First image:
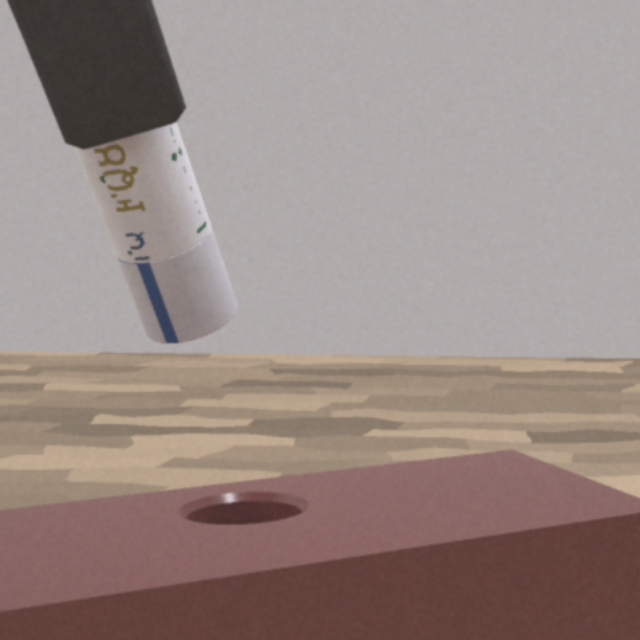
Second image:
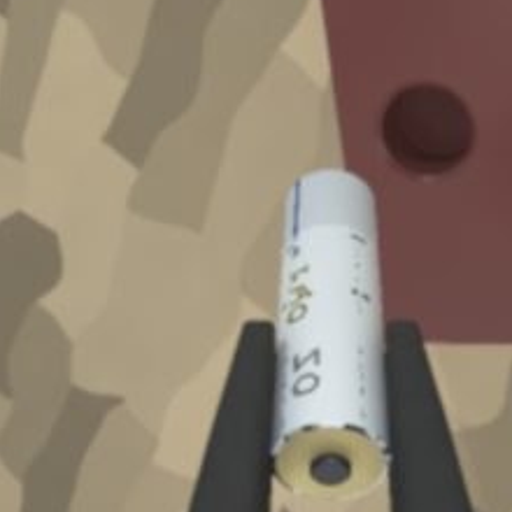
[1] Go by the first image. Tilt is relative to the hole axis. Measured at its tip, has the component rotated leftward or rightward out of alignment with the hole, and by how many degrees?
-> Rightward, 15.7°

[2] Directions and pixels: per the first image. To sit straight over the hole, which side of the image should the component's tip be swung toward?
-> Left

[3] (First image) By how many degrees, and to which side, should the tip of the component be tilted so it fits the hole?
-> 15.7° to the left

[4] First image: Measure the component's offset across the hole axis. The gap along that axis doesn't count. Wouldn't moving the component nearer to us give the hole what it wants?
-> Yes

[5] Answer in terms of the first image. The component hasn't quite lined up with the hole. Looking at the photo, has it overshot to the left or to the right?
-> It has overshot to the left.

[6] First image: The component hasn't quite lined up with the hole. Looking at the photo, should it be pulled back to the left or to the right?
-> It should be pulled back to the right.

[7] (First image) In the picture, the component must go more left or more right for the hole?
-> More right

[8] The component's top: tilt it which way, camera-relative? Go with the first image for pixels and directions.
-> Away from the camera.

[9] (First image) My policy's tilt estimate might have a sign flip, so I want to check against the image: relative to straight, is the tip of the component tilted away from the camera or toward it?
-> The tip is tilted away from the camera.

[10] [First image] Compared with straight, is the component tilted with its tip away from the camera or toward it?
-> It's tilted with its tip away from the camera.
